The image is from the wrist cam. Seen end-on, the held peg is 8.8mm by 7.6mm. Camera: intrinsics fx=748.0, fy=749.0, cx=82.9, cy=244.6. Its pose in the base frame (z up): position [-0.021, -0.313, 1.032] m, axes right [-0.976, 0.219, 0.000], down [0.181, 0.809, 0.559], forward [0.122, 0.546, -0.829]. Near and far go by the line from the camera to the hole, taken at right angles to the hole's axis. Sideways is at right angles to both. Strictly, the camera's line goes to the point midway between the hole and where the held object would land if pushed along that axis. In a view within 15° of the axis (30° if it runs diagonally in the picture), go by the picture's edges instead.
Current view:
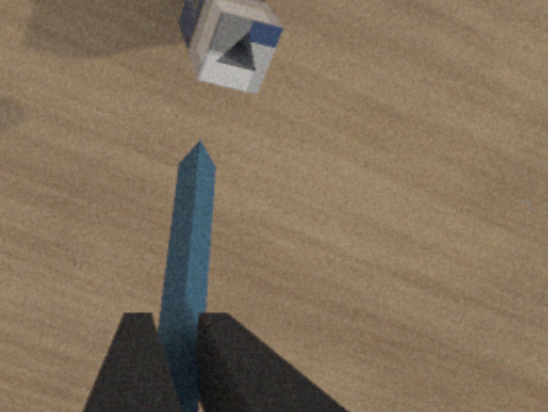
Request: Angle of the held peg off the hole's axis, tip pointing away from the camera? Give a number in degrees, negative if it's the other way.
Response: -7

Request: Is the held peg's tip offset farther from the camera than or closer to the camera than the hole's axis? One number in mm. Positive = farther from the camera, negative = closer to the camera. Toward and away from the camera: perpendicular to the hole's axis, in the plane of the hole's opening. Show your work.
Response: Tip at (198, 156), hole at (240, 55)
Gap along the axis ≈ 3.8 mm
Pushed straight in, it lands at (196, 149)
Its miss has a component of 71.4 px farther from the camera
Scale that way ≈ 4.0 px/mm
Offset = 71.4 / 4.0 = 17.8 mm
Final answer: 17.8

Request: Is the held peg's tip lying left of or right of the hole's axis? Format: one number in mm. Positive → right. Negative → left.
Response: -16.3

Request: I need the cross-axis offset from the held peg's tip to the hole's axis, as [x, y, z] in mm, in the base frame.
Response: [-12.5, -20.7, 0.0]

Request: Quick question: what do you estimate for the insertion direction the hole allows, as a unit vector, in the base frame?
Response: [0.00, 0.00, -1.00]

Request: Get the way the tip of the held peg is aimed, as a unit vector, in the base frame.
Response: [-0.21, -0.16, -0.97]

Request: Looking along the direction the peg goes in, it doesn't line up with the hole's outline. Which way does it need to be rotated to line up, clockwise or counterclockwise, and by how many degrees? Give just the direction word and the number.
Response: clockwise 14

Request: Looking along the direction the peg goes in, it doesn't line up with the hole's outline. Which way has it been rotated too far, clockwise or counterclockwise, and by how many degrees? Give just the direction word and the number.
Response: counterclockwise 14

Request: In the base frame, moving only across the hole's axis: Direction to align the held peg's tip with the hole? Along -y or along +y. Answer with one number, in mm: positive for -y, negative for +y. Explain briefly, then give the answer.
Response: Move right ≈ 16.3 mm, along [-0.98, -0.20, 0.00]
Move farther from the camera ≈ -17.8 mm, along [-0.20, 0.98, 0.00]
y: 16.3 × -0.2 + -17.8 × 0.98 = -20.7 mm
Final answer: 20.7
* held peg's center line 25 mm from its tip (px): (191, 231)
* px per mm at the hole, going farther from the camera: 4.3
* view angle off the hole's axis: 23°
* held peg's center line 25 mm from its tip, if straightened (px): (213, 213)
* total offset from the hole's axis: 24.2 mm
